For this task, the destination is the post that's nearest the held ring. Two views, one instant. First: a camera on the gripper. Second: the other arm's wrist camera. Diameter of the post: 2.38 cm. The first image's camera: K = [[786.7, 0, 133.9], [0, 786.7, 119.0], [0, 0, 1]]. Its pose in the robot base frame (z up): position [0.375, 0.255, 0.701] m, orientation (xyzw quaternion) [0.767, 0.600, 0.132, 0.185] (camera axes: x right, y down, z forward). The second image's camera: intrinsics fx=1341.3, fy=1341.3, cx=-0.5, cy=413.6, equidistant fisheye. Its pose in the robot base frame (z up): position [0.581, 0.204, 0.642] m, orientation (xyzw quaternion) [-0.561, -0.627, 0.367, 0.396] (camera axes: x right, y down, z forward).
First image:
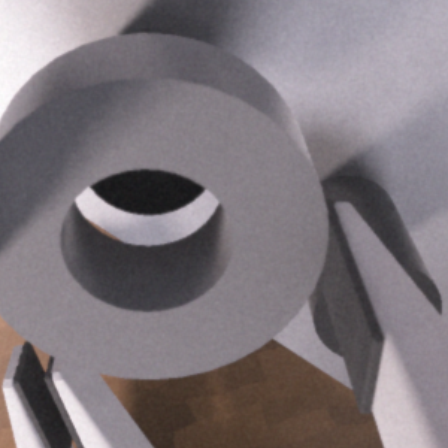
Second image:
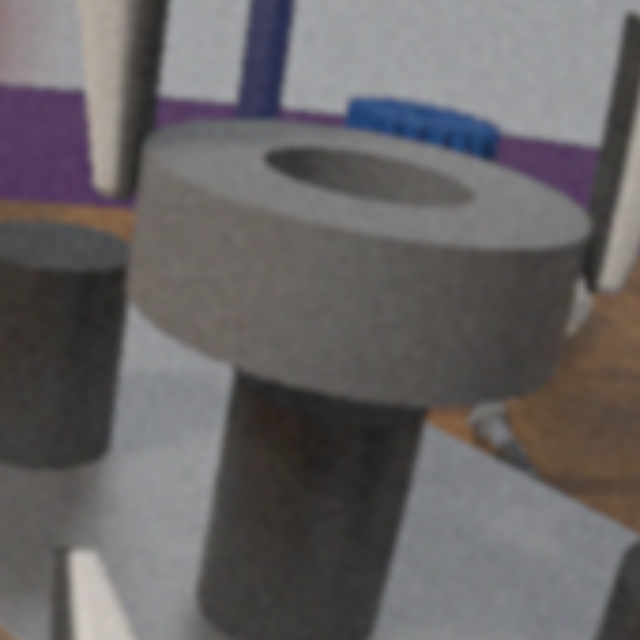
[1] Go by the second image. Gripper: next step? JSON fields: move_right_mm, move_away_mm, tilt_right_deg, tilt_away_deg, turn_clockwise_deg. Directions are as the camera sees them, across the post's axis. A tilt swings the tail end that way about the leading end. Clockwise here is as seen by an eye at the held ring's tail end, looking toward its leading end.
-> {"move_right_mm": 0.2, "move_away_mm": 0.1, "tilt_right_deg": 0, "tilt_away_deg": 0, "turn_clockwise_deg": 0}
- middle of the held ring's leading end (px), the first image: (147, 182)
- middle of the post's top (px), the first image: (148, 156)
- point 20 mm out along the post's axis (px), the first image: (147, 222)
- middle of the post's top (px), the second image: (332, 382)
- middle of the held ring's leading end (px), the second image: (344, 315)
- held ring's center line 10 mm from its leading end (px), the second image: (359, 232)
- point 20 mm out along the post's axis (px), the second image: (363, 219)
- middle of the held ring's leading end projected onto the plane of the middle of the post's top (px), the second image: (331, 382)
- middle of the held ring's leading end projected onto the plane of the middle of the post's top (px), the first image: (147, 157)

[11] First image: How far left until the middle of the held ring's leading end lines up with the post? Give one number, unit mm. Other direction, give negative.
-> -0.2
